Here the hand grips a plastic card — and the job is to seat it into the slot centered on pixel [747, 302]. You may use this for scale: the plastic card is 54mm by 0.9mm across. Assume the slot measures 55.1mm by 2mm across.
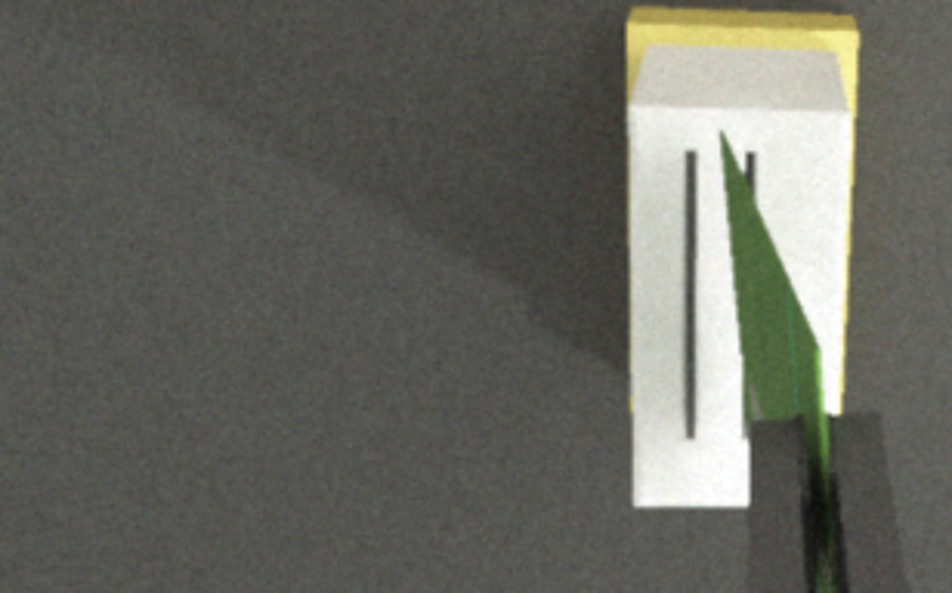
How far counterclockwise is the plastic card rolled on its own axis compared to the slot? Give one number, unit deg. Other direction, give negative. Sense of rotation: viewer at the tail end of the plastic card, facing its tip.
6

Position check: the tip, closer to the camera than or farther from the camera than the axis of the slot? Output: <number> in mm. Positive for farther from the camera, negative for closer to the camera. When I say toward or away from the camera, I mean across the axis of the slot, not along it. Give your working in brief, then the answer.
Tip at (735, 283), slot at (747, 302)
Gap along the axis ≈ 8.6 mm
Pushed straight in, it lands at (735, 264)
Its miss has a component of 37.2 px closer to the camera
Scale that way ≈ 5.31 px/mm
Offset = 37.2 / 5.31 = 7.0 mm
Answer: -7.0

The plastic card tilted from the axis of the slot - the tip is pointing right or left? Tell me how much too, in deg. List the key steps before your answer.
Tip at (735, 283)
50 mm back along its center line: (783, 417)
If it were straight, that would be at (730, 418)
The difference has a component of 53.0 px right
At about 7.26 px/mm, that's 53.0 / 7.26 = 7.3 mm
Its tail end leans asin(7.3 / 50) = 8° that way, so its tip points left
Answer: 8 degrees left
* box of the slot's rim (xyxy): [739, 153, 756, 440]
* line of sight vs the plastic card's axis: 23 degrees
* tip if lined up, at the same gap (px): (747, 321)
